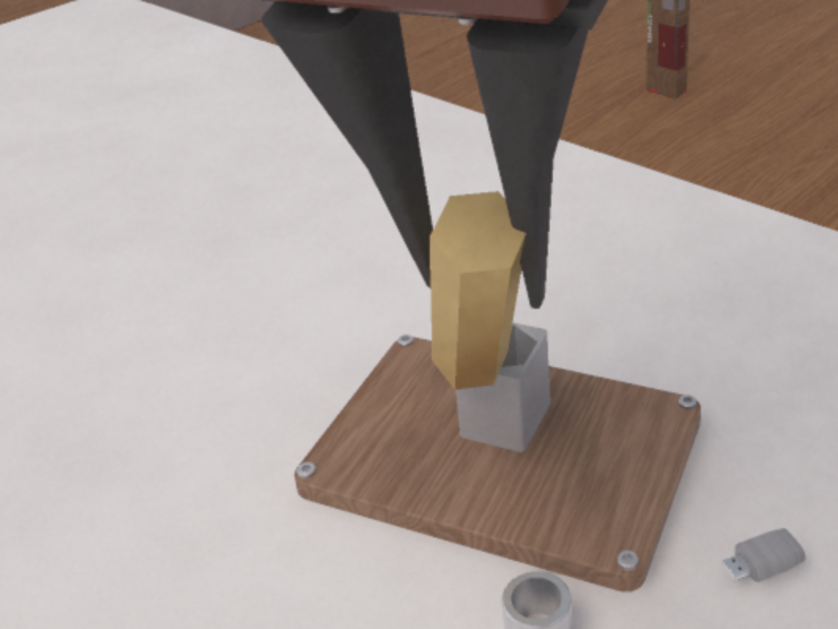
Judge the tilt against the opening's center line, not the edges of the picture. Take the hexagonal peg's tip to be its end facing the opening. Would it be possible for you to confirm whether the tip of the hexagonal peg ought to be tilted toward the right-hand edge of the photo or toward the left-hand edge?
It ought to be tilted toward the right-hand edge.

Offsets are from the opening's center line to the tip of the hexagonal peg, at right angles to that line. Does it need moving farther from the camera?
Yes.

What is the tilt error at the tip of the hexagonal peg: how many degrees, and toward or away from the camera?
32° away from the camera

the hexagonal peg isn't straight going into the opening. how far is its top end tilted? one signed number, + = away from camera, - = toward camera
-32°

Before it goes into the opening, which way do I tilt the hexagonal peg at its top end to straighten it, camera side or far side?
Far side

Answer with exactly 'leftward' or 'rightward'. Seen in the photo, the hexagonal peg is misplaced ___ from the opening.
leftward

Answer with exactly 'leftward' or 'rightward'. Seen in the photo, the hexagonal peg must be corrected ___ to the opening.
rightward

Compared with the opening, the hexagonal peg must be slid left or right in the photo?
Right
